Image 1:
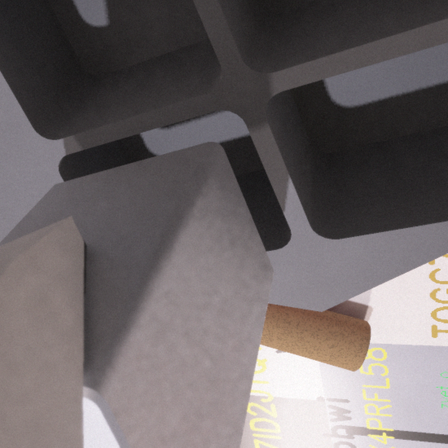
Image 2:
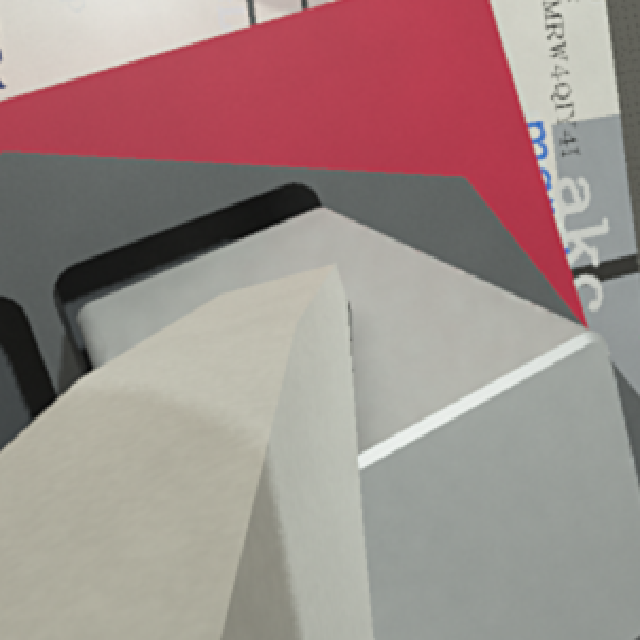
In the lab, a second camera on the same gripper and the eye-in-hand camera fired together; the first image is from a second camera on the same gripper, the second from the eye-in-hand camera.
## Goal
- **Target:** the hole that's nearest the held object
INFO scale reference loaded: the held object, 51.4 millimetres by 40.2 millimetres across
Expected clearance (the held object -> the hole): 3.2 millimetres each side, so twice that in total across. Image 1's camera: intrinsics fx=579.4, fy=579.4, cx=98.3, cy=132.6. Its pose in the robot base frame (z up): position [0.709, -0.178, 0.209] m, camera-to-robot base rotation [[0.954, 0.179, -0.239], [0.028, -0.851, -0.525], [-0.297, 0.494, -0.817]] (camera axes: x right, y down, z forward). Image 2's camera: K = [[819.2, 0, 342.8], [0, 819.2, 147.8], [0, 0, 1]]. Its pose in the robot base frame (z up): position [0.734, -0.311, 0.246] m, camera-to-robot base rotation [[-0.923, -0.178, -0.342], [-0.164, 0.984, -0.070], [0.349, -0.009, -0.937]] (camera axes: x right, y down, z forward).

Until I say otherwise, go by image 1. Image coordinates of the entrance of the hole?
x=170, y=201
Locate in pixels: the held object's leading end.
x=157, y=228
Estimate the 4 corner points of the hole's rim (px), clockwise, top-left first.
x=51, y=159, x=237, y=104, x=297, y=246, x=118, y=276
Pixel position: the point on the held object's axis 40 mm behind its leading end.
x=103, y=328
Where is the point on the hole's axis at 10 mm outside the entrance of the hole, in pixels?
x=163, y=223
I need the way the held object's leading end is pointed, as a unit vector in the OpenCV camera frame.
[0.37, -0.38, 0.85]
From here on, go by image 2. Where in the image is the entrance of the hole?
x=221, y=326
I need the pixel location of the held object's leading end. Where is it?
x=240, y=346
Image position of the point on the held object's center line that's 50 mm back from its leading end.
x=345, y=466
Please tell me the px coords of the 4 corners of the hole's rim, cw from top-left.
x=43, y=274, x=311, y=174, x=376, y=371, x=124, y=491
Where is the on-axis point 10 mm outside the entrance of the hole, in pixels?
x=232, y=336
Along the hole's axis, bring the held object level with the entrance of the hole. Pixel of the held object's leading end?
x=224, y=331
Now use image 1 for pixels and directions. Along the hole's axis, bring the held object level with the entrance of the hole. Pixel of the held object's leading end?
x=168, y=198
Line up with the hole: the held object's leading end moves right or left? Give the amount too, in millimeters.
right, 0.9 mm
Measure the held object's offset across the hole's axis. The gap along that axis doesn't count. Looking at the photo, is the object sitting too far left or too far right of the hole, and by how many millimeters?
Too far left, 0.9 mm
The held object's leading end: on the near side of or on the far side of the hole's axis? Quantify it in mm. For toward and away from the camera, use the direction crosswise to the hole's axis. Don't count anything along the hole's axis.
near side, 0.9 mm
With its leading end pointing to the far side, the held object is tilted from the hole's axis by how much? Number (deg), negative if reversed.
5
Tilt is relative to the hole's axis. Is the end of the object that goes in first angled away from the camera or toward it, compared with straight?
away
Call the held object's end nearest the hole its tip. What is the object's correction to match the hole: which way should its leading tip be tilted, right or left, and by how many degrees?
Left, 6 degrees
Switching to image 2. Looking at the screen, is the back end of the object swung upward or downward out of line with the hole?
downward
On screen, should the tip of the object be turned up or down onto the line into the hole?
down
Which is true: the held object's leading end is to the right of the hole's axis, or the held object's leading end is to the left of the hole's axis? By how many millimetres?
right, 0.6 mm
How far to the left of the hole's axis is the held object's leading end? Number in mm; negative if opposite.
-0.6
